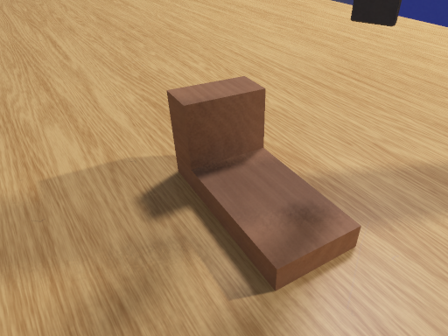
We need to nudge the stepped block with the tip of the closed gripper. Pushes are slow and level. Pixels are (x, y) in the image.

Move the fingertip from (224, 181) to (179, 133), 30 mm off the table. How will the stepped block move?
It slides, and turns clockwise by about 30° (seen from above).
